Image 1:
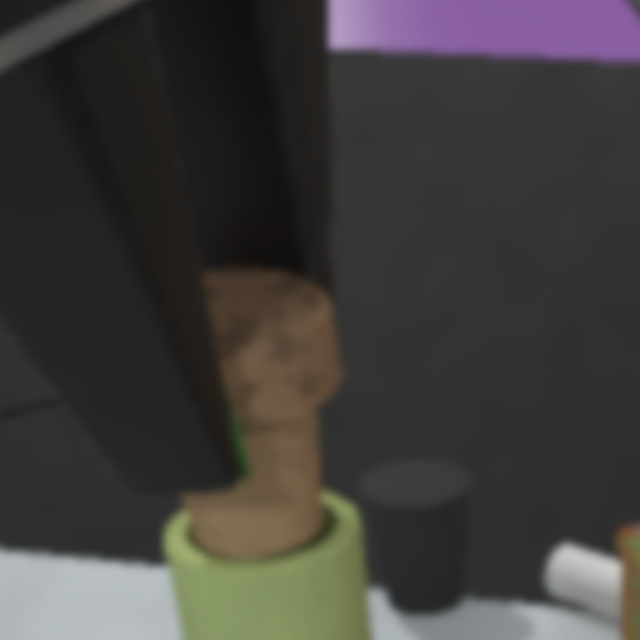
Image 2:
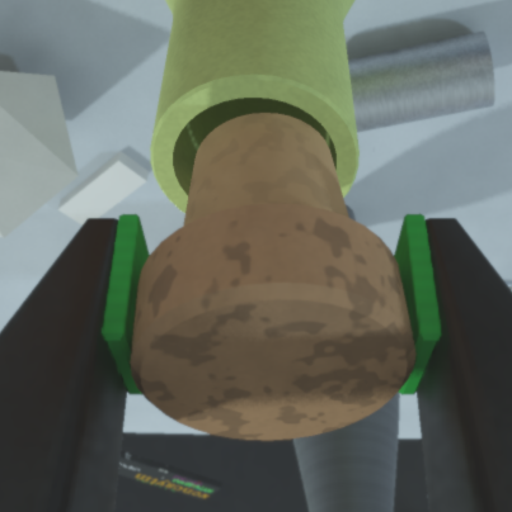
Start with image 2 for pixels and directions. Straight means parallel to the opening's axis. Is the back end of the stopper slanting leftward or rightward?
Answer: It slants rightward.

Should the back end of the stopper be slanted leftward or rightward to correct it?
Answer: It should be slanted leftward.

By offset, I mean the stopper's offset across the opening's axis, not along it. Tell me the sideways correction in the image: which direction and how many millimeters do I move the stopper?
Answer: Left, 1.1 mm

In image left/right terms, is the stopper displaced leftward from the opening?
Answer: No
